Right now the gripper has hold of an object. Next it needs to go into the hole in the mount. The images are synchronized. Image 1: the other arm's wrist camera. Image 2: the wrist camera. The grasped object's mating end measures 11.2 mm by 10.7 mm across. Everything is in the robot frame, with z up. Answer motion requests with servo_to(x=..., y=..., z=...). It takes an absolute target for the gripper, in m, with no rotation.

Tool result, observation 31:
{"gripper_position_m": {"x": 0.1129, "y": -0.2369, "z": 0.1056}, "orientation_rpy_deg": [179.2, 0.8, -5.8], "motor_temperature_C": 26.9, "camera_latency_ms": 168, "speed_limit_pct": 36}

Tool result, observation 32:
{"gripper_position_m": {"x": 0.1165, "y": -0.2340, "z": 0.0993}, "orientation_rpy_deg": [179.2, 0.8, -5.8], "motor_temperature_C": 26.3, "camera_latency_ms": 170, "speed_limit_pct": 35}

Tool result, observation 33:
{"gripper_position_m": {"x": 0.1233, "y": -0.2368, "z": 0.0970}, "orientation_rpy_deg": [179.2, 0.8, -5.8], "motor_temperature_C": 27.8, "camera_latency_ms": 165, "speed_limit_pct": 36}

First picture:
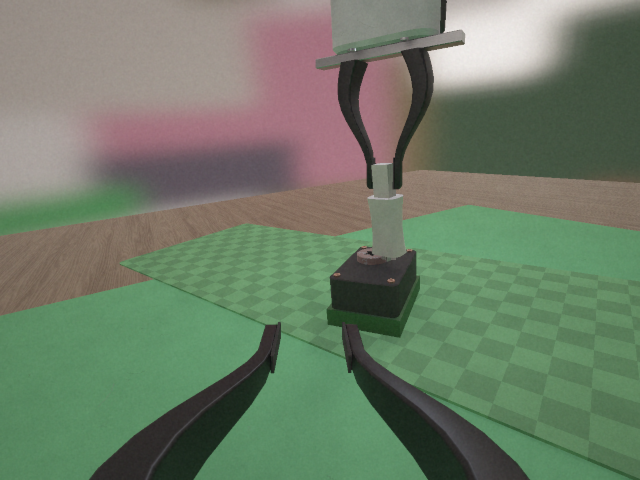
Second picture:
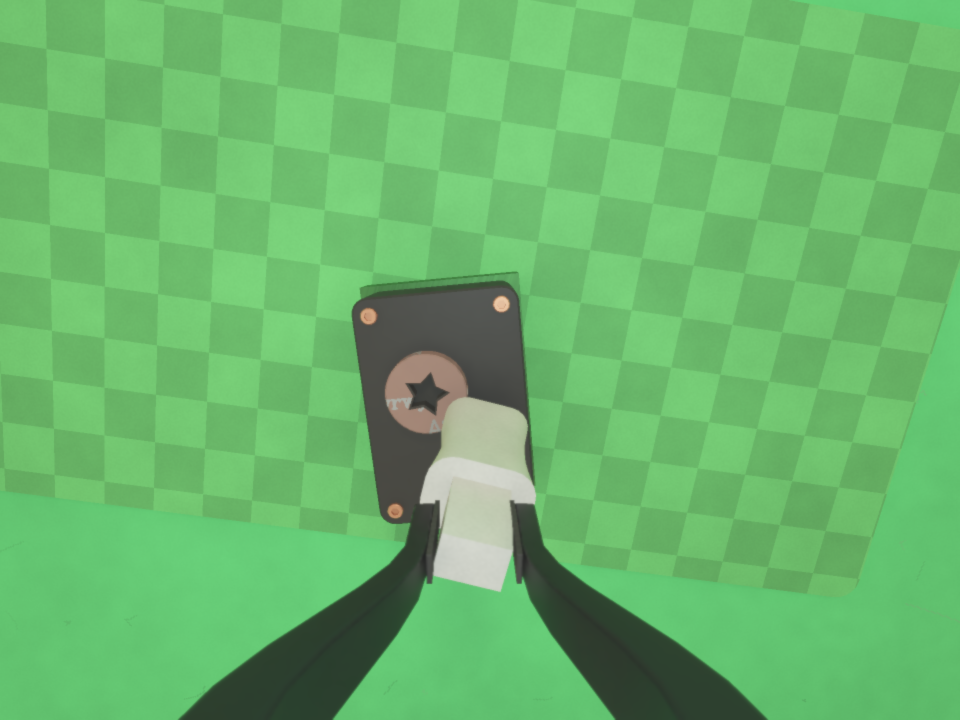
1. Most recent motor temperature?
27.8 C
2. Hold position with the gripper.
servo_to(x=0.1233, y=-0.2368, z=0.0970)
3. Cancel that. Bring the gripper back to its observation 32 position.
servo_to(x=0.1165, y=-0.2340, z=0.0993)
